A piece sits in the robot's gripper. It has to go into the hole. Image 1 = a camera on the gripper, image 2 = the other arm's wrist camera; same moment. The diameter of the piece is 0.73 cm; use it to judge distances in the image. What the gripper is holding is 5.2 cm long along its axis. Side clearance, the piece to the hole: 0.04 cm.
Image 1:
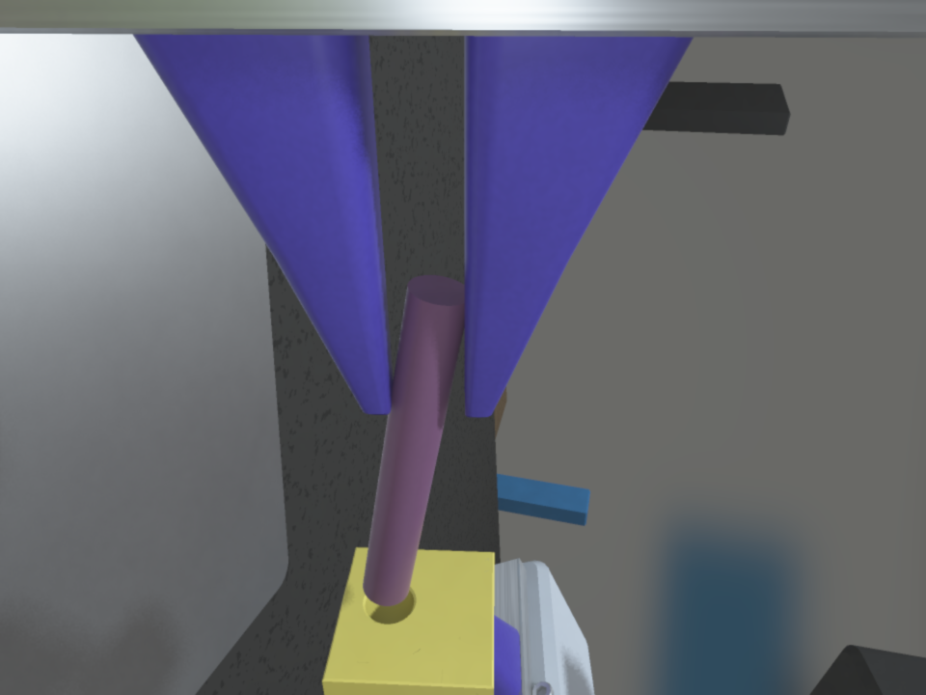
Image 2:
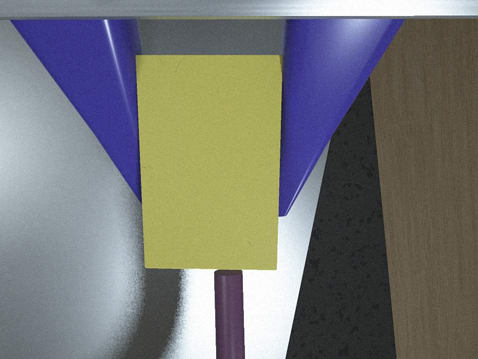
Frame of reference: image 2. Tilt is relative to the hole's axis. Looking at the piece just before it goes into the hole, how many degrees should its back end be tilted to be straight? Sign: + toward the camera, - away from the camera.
-10.4°

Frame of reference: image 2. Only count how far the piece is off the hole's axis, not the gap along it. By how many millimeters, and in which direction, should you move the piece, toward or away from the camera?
0.8 mm away from the camera

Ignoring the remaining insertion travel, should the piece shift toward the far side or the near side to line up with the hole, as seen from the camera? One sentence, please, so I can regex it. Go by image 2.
It should shift toward the far side.
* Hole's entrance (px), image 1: (389, 601)
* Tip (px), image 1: (386, 585)
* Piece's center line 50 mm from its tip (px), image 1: (436, 305)
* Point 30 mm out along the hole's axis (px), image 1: (378, 459)
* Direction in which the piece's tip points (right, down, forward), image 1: [-0.18, 0.84, 0.52]
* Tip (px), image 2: (228, 271)
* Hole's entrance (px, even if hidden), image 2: (213, 239)
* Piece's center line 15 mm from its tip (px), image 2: (229, 331)
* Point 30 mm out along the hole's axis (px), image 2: (214, 348)
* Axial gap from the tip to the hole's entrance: 0.83 cm
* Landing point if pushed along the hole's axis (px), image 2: (228, 240)
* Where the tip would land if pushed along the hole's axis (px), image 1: (389, 620)
